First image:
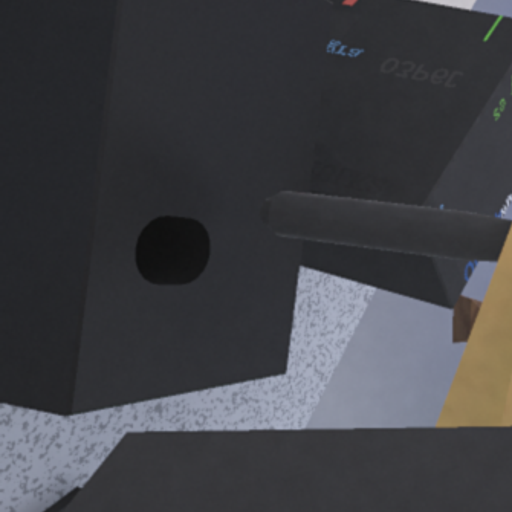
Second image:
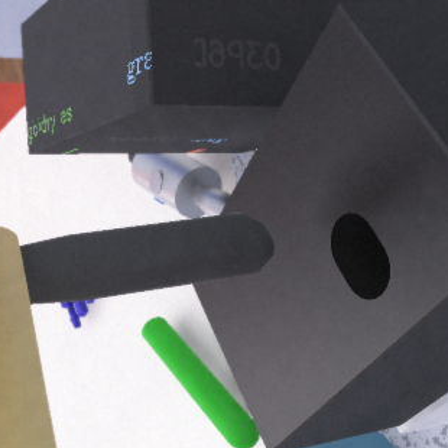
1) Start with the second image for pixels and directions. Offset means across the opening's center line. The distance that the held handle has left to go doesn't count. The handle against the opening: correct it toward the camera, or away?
toward the camera
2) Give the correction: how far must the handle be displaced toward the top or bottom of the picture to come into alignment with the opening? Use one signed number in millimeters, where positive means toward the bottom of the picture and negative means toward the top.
+6 mm
